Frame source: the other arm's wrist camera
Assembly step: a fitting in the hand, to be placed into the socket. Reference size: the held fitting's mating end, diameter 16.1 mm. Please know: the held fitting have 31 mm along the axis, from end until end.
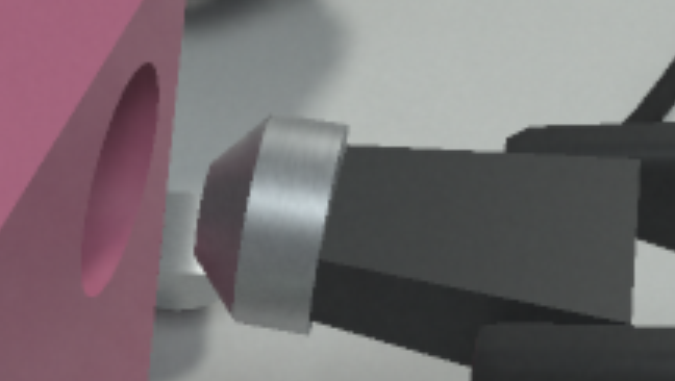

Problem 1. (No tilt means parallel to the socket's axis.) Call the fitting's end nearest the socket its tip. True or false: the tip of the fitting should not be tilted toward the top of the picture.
False
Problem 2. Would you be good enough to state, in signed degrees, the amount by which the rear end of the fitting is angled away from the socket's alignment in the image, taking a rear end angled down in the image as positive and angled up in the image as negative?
-4°
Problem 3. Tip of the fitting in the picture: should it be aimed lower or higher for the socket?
higher
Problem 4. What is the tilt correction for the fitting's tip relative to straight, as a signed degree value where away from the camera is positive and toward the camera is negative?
+3°
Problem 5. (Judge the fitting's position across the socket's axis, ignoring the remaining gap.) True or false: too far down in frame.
True
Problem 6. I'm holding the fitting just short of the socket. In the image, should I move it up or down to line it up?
up
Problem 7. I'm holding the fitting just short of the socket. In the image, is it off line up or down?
down
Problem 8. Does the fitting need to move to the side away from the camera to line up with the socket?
No
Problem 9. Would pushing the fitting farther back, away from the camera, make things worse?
Yes
